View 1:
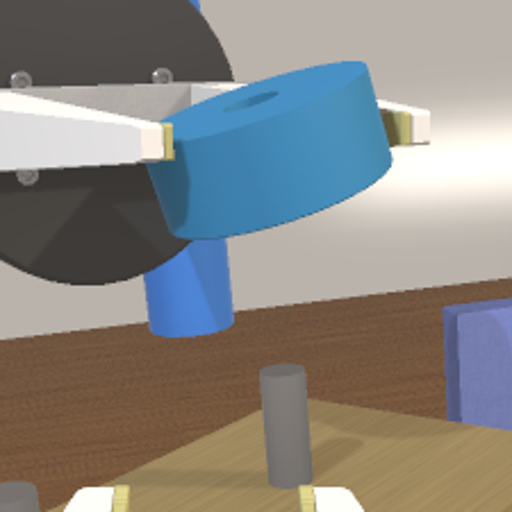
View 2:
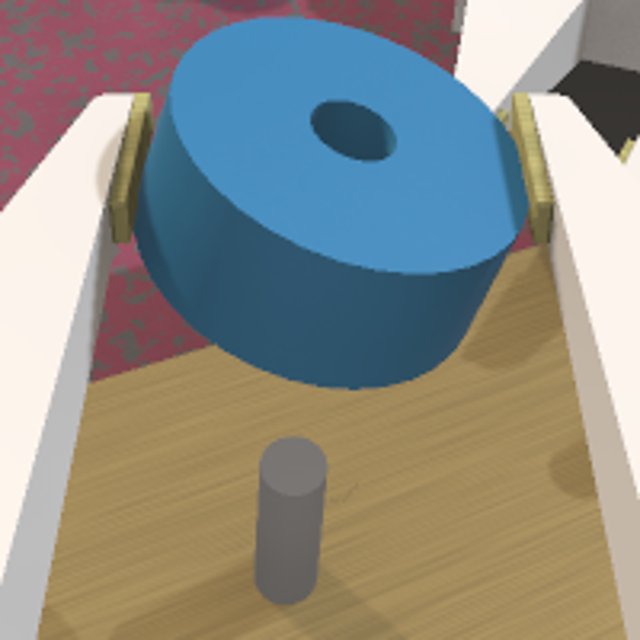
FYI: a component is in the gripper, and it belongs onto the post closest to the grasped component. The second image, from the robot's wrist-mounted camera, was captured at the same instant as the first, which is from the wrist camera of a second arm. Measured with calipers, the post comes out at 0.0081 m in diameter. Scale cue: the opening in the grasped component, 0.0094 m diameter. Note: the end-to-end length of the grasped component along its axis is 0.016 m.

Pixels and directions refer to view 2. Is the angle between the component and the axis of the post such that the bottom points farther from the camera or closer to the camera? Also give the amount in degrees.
closer, 1°
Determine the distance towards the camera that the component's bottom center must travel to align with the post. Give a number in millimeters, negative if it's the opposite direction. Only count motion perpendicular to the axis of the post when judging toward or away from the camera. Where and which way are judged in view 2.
3.8
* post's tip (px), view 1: (282, 370)
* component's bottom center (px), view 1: (279, 193)
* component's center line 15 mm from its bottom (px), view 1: (252, 107)
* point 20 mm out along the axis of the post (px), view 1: (273, 258)
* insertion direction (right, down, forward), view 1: [0.09, 0.97, 0.24]
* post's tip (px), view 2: (293, 465)
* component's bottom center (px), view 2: (307, 241)
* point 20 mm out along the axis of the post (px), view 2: (302, 345)
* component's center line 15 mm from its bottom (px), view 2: (350, 137)
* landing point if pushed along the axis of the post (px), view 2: (293, 437)
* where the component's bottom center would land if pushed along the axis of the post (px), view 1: (293, 374)
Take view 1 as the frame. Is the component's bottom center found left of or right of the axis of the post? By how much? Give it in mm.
right, 1.9 mm
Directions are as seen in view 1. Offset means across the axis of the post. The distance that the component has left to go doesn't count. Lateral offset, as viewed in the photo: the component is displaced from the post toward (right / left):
Right
